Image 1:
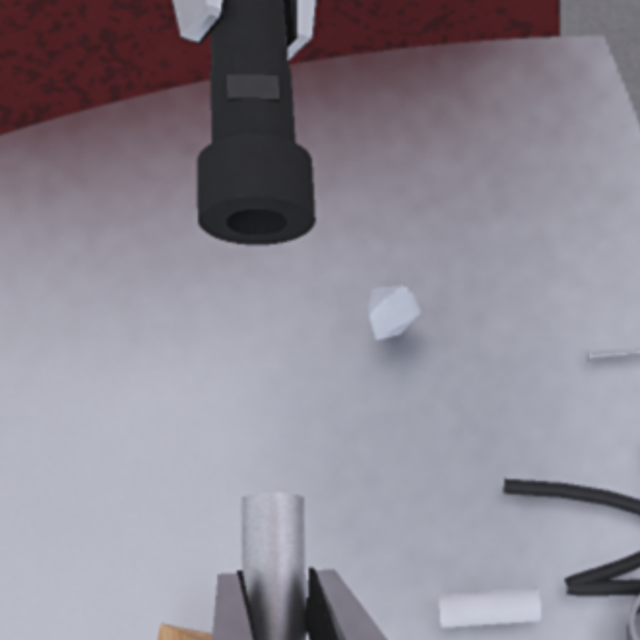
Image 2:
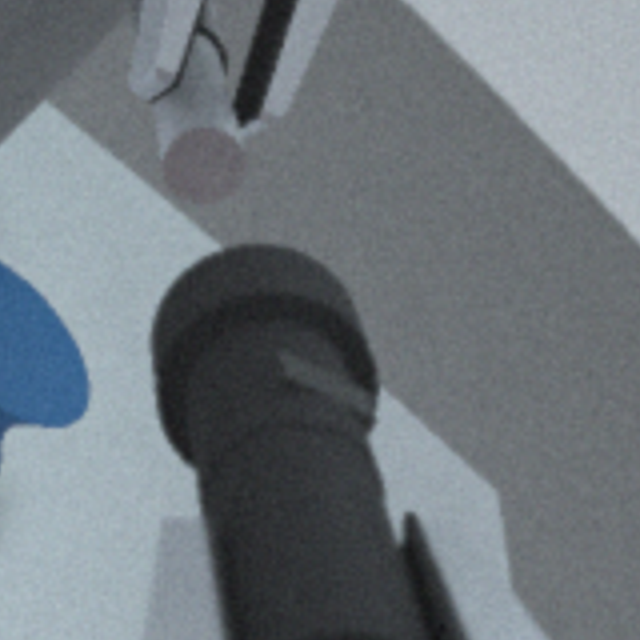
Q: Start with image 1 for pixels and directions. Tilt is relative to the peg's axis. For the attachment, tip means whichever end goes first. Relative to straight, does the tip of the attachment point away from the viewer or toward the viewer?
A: away

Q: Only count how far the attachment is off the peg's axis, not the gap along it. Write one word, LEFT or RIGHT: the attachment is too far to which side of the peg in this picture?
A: LEFT

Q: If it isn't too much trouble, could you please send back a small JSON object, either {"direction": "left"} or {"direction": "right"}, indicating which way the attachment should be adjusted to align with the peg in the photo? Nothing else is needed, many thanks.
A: {"direction": "right"}

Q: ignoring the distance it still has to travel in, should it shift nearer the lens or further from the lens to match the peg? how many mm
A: further from the lens, 2 mm

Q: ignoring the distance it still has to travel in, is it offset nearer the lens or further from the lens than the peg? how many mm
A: nearer the lens, 2 mm

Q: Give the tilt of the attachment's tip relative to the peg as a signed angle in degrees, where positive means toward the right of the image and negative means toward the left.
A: -2°

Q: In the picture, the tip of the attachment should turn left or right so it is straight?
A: right
